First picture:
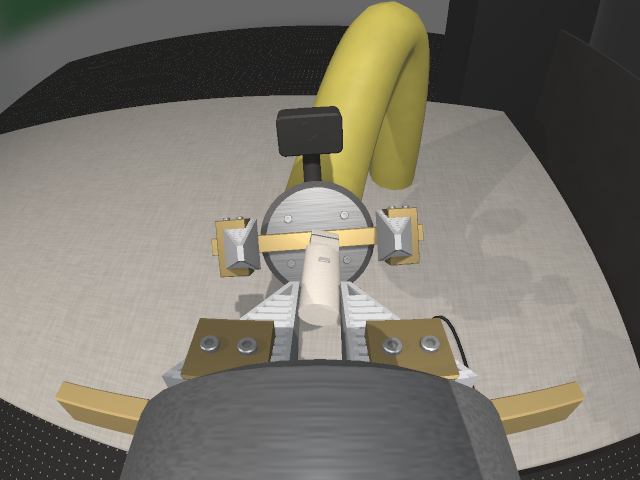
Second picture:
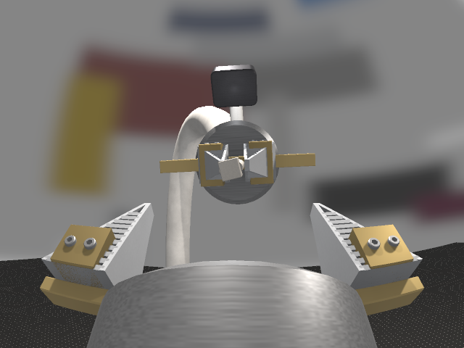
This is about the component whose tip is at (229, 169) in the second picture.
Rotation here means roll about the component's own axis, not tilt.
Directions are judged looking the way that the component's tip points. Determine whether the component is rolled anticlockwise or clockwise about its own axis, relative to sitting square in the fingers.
Clockwise
